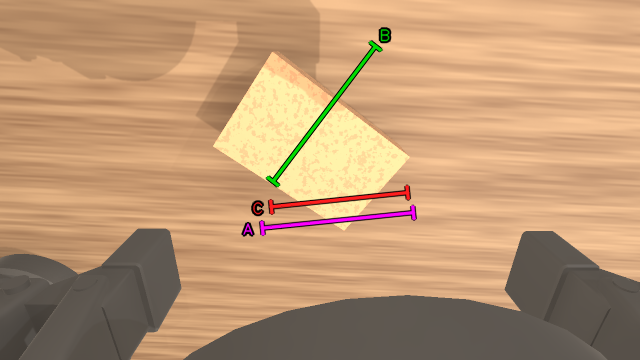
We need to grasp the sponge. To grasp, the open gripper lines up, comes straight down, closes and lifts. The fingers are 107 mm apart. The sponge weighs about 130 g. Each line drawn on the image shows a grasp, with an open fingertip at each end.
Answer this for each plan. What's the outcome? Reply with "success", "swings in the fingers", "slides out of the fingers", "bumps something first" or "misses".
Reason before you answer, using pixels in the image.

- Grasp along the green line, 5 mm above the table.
Open fingertips: [273, 181] and [375, 46]
Way in: clear.
The fingers overlap it by 22 mm from their tips.
Width at the pads: 62 mm
Once gripped, the pads press on it head-on.
Weight: about 130 g
Center of mass: [312, 145], 5 mm horizontally from the middle of where it's gripped
The pads can hold that.
Answer: success
